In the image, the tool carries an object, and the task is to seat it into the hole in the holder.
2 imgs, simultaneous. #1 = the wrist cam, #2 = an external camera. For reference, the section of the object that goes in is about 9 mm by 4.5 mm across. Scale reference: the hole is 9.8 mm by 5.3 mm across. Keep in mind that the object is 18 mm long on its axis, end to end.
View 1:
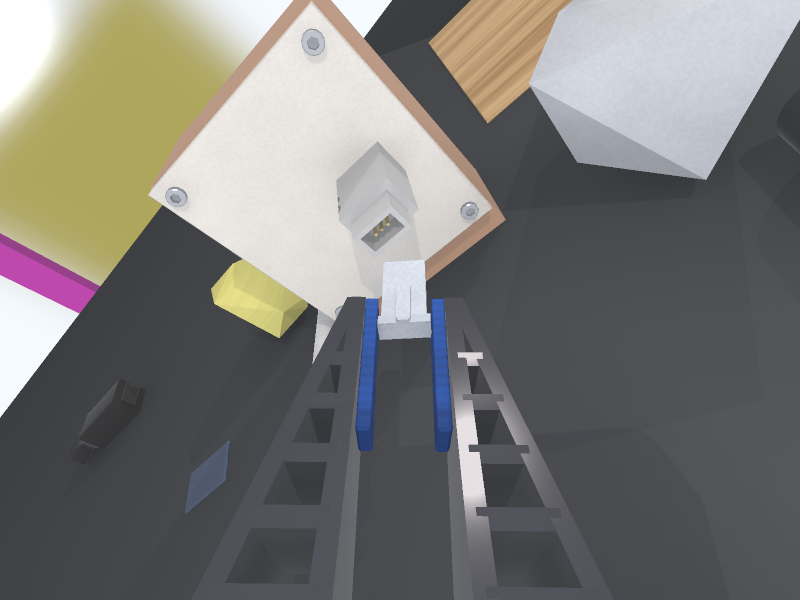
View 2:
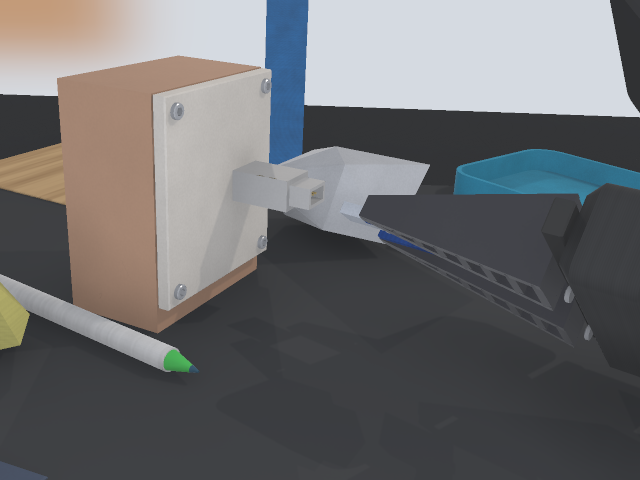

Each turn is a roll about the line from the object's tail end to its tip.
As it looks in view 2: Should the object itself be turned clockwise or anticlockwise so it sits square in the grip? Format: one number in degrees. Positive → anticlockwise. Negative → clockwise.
-5
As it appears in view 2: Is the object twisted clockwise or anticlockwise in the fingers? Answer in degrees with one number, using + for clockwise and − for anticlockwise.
-5
